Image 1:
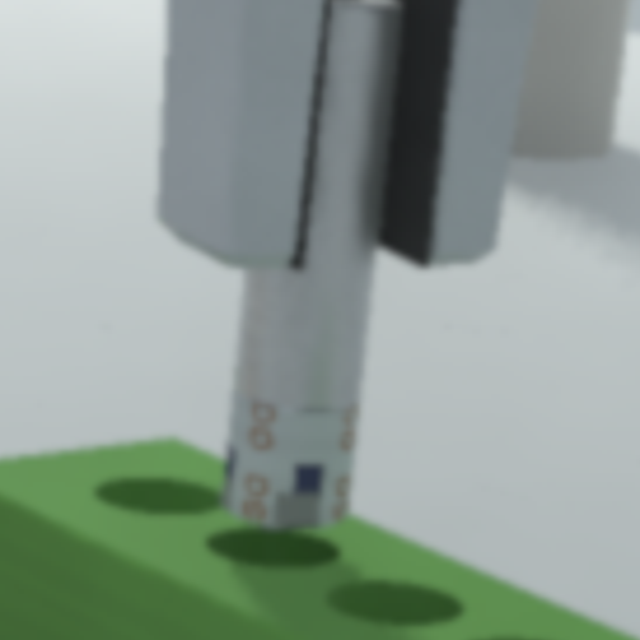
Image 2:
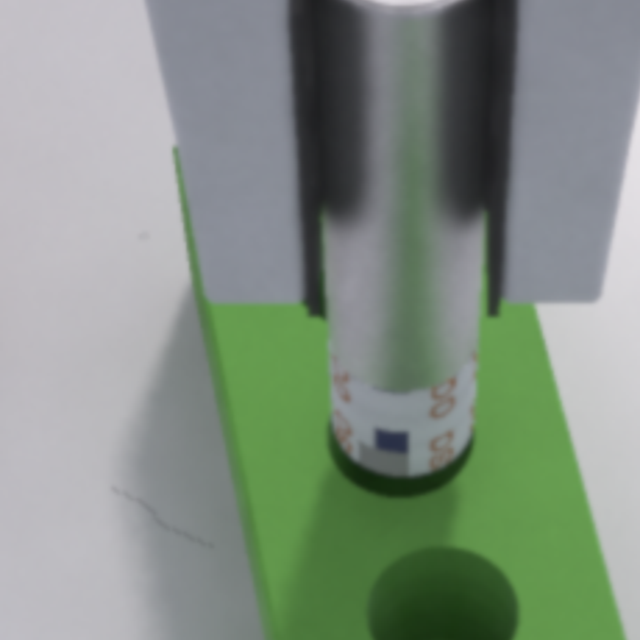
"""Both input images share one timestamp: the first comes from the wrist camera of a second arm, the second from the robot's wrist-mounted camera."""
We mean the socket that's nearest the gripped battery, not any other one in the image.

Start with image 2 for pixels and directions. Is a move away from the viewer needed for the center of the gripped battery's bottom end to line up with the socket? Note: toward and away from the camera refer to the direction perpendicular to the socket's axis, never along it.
yes
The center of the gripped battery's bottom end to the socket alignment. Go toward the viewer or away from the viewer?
away
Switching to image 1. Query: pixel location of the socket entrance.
(273, 547)
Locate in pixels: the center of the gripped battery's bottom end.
(285, 512)
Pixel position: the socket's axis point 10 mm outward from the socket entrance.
(284, 433)
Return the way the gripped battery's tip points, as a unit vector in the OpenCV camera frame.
[-0.14, 0.97, 0.21]
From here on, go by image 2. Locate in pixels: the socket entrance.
(400, 434)
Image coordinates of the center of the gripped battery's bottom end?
(403, 418)
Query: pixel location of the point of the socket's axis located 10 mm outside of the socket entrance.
(400, 352)
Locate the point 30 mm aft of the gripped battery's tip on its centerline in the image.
(403, 124)
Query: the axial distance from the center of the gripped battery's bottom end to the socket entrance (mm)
3 mm
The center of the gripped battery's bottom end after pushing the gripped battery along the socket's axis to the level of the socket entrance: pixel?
(403, 445)
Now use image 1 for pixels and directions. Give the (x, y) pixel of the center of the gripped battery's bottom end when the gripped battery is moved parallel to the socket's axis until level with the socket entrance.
(281, 550)
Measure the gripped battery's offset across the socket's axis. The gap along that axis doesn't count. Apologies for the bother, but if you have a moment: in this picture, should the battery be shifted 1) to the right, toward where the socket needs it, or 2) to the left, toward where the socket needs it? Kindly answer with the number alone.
2
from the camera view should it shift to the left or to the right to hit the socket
to the left
